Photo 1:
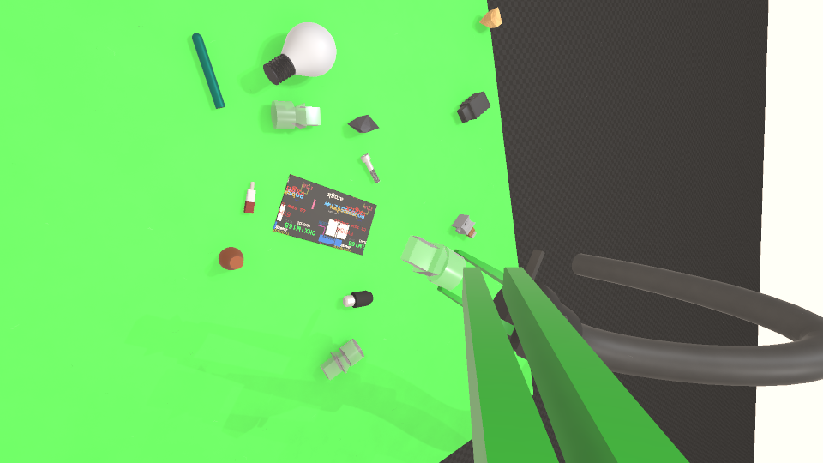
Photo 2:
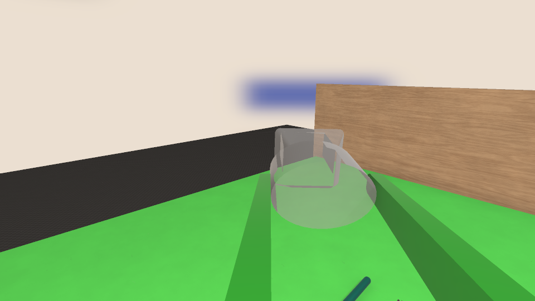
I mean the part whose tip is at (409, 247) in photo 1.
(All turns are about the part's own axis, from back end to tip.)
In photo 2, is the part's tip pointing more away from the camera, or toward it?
away
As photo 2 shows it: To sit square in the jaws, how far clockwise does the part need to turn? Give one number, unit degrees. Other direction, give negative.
-1
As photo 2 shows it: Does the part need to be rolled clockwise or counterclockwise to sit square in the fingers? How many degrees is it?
1° counterclockwise
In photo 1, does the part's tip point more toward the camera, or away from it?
toward
